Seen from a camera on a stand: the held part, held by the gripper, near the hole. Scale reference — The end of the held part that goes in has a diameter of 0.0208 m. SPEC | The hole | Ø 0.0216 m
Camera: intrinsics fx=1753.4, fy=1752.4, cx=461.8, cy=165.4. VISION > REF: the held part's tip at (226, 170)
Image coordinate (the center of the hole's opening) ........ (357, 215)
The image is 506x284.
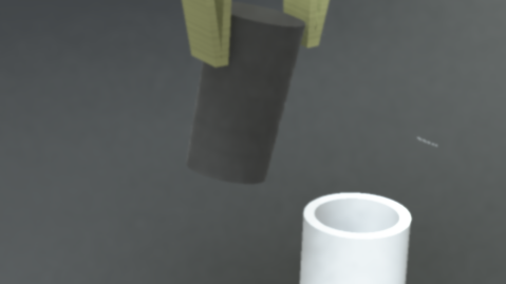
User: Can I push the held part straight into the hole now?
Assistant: No. Tilt the held part's top 9° to the left and 9° toward the viewer, pivoting on its tip. Move the held part 3.22 cm to the right and 1.24 cm away from the viewer. Then push it straight in.
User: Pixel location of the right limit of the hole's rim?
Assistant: (400, 217)
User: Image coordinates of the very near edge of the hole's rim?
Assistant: (357, 233)
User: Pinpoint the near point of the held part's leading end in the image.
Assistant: (225, 181)
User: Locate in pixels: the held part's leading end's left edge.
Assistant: (186, 162)
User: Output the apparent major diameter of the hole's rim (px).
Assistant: 86 px
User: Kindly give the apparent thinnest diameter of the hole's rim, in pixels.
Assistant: 36 px
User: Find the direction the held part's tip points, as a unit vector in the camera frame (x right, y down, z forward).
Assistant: [-0.23, 0.95, 0.22]
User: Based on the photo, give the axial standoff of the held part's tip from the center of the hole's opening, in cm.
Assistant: 1.56 cm
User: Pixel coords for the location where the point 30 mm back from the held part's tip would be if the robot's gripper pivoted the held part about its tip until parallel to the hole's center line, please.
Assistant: (230, 51)
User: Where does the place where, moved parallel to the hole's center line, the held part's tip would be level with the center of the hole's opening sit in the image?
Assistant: (224, 230)
